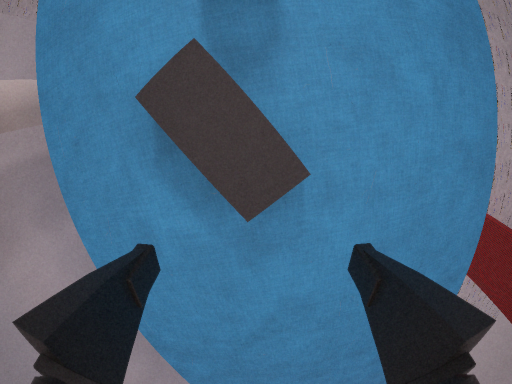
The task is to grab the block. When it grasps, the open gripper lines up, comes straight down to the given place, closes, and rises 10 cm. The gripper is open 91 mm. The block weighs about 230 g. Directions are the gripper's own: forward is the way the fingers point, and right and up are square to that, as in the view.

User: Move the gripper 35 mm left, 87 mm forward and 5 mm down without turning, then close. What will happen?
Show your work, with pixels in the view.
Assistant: Open fingertips: (160, 199) and (267, 199)
Their height above the table: 19 mm
Way in: a finger hits the block at (279, 197).
Answer: A finger hits the block on the way in.

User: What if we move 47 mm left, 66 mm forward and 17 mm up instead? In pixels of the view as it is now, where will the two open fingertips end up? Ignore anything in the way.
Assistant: (131, 182) and (251, 181)

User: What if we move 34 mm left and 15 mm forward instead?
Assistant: (116, 237) and (277, 243)

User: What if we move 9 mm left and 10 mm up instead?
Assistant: (136, 238) and (336, 240)

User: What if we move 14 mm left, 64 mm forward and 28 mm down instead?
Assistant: (177, 237) and (295, 238)
